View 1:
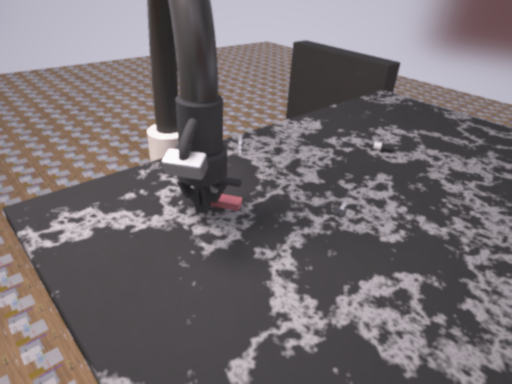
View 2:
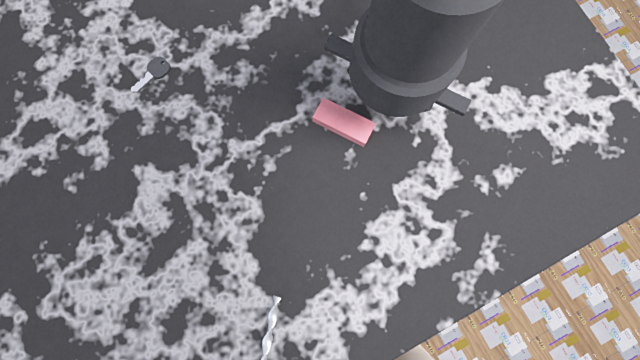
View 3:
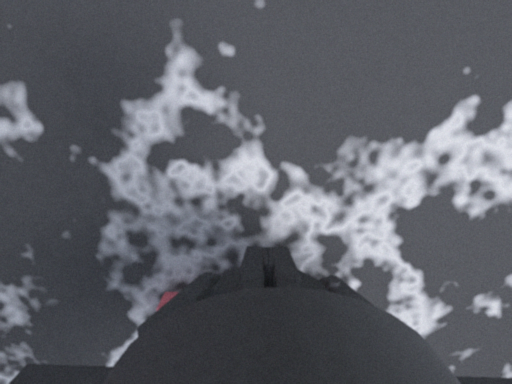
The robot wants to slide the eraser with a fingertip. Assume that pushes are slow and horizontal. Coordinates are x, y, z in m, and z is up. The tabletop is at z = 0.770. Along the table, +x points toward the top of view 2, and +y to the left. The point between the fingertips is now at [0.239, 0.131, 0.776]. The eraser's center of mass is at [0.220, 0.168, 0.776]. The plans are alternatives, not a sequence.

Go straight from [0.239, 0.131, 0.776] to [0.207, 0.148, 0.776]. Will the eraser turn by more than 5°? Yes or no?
Yes

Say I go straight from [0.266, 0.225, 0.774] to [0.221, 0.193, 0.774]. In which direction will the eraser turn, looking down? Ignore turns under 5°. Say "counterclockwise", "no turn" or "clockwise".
counterclockwise

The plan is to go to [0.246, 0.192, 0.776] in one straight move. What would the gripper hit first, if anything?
The eraser

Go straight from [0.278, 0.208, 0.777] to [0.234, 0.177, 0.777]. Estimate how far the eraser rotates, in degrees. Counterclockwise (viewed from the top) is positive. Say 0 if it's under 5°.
19

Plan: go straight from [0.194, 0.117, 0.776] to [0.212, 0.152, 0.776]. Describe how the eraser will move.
It slides along with almost no turn.

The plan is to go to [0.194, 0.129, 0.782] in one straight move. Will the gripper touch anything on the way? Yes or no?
Yes

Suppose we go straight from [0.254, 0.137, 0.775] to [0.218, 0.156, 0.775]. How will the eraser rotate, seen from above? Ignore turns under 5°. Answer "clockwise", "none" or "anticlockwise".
clockwise

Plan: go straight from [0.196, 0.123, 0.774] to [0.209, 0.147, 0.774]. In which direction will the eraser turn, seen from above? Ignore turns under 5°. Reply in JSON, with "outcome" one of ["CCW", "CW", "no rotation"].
{"outcome": "no rotation"}

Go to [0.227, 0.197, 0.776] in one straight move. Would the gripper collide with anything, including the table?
Yes

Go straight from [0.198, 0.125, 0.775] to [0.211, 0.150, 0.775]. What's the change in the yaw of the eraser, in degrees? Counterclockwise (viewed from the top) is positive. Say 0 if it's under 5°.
0

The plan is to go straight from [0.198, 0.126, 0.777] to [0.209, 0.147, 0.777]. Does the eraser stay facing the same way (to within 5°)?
Yes

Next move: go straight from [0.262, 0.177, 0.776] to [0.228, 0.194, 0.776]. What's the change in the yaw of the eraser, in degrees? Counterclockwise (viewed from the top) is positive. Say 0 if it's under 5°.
38

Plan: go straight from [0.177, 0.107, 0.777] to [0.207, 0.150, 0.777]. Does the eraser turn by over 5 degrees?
No
